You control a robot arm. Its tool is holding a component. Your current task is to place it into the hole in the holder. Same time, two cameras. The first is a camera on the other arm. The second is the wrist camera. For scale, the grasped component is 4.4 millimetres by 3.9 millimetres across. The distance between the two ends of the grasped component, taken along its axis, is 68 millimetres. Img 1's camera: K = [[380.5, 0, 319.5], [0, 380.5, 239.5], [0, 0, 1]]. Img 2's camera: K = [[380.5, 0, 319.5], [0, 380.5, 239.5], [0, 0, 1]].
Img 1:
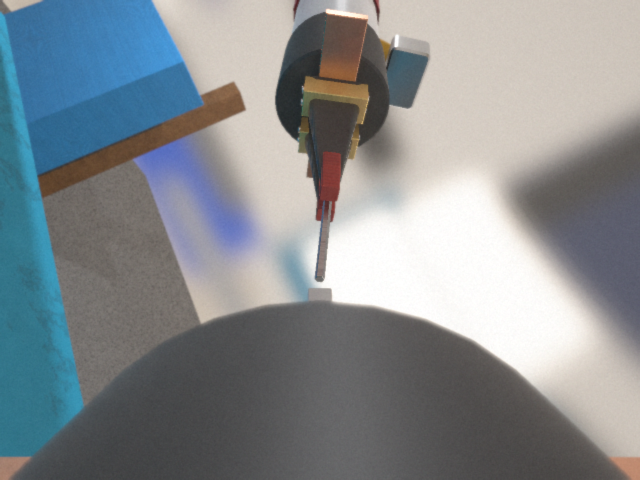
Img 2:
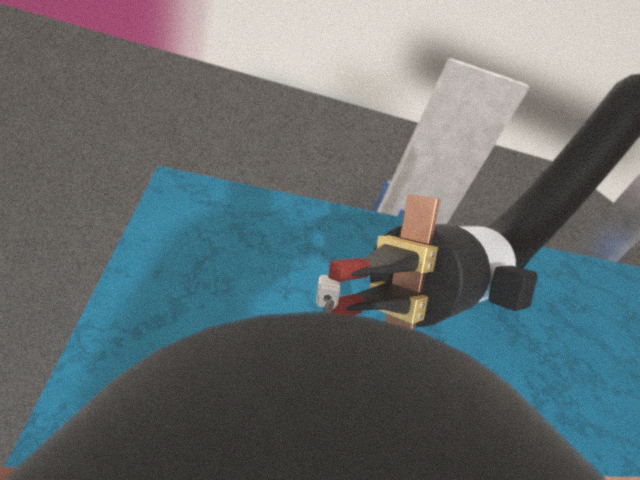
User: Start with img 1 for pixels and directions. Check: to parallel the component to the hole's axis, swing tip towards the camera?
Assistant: no

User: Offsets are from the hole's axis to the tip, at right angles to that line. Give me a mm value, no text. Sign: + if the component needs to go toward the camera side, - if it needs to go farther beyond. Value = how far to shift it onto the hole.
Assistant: -1.7

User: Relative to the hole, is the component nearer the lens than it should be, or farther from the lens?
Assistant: Nearer

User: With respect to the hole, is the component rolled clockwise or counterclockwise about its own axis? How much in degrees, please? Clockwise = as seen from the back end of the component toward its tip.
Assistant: Can't tell exactly from this view: probably between 18° clockwise and 10° counterclockwise. A closer look or another angle would help.
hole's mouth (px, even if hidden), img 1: (320, 294)
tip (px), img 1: (319, 279)
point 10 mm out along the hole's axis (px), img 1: (320, 274)
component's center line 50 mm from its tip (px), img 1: (327, 205)
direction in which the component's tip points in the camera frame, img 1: [-0.08, 0.68, -0.73]
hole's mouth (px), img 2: (327, 298)
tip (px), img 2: (330, 303)
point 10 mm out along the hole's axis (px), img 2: (327, 304)
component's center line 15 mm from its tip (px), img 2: (327, 310)
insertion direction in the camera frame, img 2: [0.04, -0.16, 0.99]
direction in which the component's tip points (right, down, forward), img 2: [0.12, -0.07, 0.99]
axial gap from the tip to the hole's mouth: 6.2 mm
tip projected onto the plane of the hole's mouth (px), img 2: (330, 299)
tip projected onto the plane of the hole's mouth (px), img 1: (319, 292)
